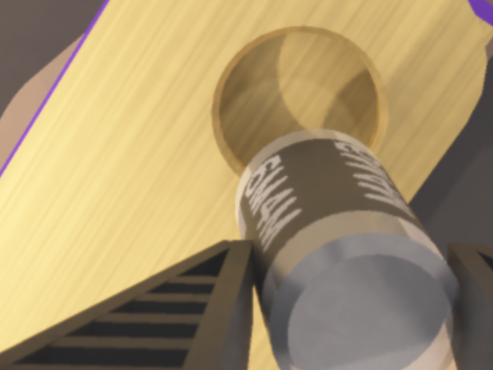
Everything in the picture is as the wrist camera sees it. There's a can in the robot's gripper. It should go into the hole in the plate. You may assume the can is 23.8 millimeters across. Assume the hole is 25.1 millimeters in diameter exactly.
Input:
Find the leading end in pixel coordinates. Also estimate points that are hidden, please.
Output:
[310, 199]

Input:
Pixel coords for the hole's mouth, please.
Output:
[299, 114]

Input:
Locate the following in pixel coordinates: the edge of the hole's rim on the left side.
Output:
[219, 113]

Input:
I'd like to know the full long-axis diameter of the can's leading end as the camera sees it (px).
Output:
129

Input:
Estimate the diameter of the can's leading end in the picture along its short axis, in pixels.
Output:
119

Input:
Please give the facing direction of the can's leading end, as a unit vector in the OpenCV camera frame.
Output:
[-0.04, -0.34, 0.94]

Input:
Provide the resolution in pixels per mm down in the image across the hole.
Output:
6.3

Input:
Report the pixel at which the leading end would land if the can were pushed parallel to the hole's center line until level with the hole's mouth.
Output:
[308, 191]

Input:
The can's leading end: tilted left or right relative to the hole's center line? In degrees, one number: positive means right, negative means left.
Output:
-5

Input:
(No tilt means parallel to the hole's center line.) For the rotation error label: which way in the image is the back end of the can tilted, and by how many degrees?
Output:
Right, 5°

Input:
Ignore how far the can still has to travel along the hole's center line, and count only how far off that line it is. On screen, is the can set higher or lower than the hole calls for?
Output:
lower

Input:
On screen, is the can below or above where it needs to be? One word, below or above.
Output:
below

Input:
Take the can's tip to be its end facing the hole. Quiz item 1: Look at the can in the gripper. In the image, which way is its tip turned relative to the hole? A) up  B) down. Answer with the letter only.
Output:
A

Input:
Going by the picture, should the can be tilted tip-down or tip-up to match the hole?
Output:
tip-down
